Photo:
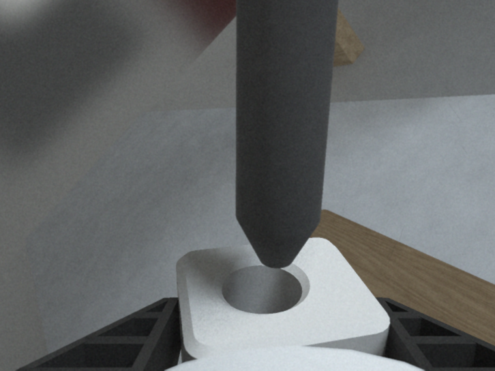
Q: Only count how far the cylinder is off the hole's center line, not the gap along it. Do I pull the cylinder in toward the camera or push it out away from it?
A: Push it out away from the camera, 7.1 mm.
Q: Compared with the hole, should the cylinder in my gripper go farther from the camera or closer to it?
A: It should go farther from the camera.
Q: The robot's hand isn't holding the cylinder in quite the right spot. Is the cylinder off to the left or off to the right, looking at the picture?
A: It's off to the right.
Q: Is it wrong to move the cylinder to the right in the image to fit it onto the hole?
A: Yes
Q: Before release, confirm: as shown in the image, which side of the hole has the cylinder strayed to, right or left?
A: Right
